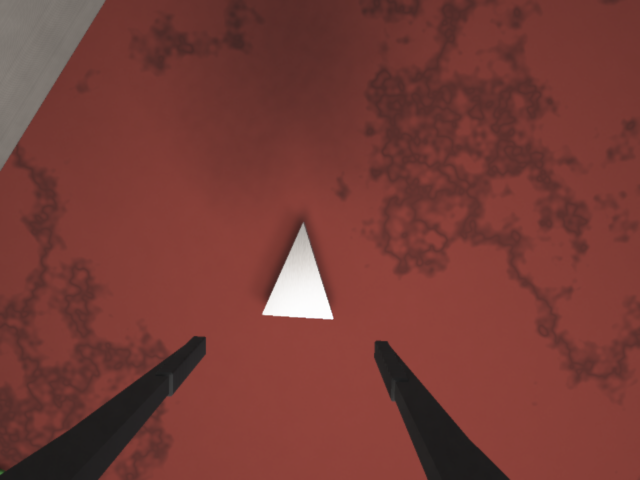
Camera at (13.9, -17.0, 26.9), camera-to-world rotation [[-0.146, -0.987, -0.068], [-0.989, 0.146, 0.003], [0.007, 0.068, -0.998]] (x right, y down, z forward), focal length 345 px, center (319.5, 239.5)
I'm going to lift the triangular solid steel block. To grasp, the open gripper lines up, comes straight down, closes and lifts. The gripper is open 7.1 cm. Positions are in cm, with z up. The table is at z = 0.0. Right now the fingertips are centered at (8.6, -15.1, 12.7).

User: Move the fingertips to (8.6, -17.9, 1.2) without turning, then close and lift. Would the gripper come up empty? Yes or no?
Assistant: Yes

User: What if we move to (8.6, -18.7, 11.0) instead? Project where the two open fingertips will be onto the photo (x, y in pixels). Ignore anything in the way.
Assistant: (293, 320) and (443, 324)

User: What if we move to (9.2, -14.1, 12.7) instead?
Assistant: (181, 335) and (350, 339)

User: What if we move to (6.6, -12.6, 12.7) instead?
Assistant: (156, 400) and (322, 404)

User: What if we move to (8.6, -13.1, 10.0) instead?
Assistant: (184, 331) and (326, 334)

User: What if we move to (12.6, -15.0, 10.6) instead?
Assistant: (205, 248) and (355, 252)

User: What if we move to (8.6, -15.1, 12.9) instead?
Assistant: (204, 347) and (375, 352)

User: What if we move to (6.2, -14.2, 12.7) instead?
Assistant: (194, 402) and (360, 406)

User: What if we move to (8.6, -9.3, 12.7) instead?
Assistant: (72, 365) and (240, 369)
